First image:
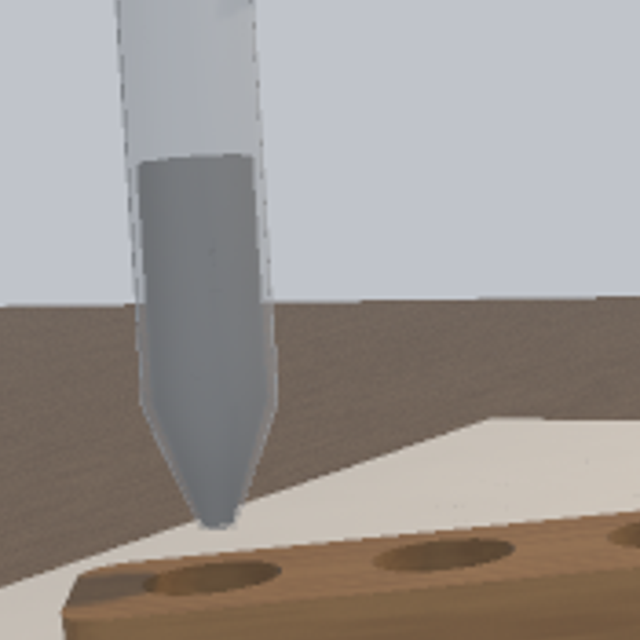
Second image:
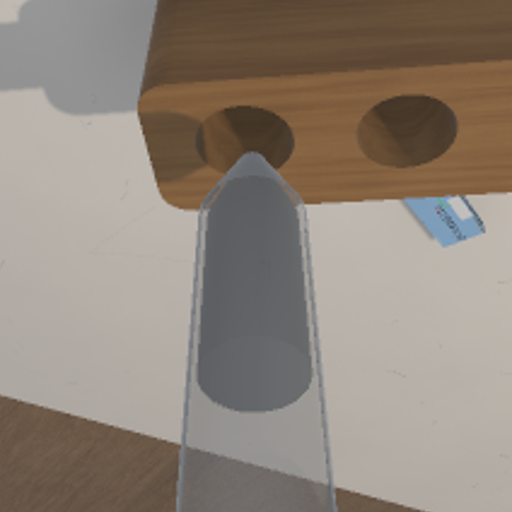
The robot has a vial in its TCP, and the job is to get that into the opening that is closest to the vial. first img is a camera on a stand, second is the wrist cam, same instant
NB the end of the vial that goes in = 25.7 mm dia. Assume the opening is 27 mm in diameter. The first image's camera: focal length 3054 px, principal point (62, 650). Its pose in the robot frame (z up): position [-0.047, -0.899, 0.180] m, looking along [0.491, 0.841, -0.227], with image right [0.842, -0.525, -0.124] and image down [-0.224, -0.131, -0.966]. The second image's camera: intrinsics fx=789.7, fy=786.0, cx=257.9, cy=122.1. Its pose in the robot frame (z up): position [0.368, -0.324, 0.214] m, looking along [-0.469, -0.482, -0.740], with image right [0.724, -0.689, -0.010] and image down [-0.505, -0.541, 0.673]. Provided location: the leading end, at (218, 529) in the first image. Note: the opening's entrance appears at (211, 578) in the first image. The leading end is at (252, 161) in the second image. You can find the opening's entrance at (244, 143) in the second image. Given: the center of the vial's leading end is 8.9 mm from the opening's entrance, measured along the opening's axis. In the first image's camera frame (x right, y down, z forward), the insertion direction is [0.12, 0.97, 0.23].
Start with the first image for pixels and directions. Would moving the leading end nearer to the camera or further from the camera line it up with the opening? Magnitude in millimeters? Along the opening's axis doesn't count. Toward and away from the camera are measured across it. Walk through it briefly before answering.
The first image: leading end at (218, 529), opening at (211, 578)
The second image: leading end at (252, 161), opening at (244, 143)
Let g be the gap along the axis, d the offset away from the first image's camera, and s the offset to the right in the first image
s ≈ 2.4 mm
In the first image it looks 9.0 mm out along the axis: 0.98 g + 0.21 d = 9.0
In the second image it looks 4.9 mm out along the axis: 0.69 g - 0.71 d - 0.15 s = 4.9
Solving: g = 8.9 mm, d = 1.3 mm
Answer: 1.3 mm nearer

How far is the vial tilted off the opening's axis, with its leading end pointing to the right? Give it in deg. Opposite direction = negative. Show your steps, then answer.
Leading end at (218, 529)
50 mm back along its center line: (201, 262)
If it were straight, that would be at (187, 264)
The difference has a component of 13.8 px to the right
At about 5.4 px/mm, that's 13.8 / 5.4 = 2.6 mm
Its rear end leans asin(2.6 / 50) = 3° that way, so its leading end points to the left
Answer: -3

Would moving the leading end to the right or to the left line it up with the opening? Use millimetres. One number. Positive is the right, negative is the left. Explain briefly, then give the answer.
Leading end at (218, 529), opening at (211, 578)
Gap along the axis ≈ 8.9 mm
Pushed straight in, it lands at (223, 575)
Its miss has a component of 12.7 px to the right
Scale that way ≈ 5.31 px/mm
Offset = 12.7 / 5.31 = 2.4 mm
Answer: -2.4

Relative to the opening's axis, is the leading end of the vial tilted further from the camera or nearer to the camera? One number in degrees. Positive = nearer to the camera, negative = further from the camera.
9
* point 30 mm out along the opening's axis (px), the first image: (192, 421)
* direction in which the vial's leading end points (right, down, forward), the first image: [0.07, 0.99, 0.08]
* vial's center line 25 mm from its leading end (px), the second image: (252, 224)
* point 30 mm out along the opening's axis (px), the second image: (242, 228)
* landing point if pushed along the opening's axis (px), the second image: (252, 138)

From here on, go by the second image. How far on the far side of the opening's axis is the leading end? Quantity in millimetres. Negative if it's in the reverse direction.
-1.8
